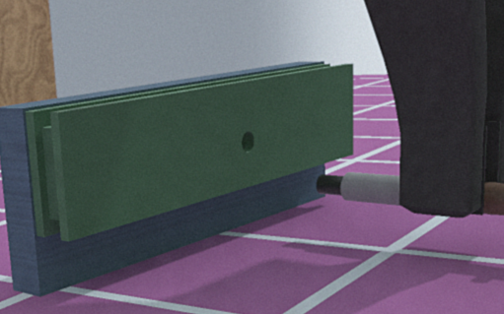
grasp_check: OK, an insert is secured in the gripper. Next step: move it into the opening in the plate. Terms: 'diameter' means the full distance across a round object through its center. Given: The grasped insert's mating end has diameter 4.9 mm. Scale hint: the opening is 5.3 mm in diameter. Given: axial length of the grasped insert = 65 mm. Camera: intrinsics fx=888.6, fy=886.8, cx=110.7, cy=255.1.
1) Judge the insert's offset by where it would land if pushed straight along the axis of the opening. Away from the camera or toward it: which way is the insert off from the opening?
away
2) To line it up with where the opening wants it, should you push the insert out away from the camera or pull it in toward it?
Pull in
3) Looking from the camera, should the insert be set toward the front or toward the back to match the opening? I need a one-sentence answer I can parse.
It should be set toward the front.
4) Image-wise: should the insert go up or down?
Up
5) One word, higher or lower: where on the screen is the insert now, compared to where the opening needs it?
lower
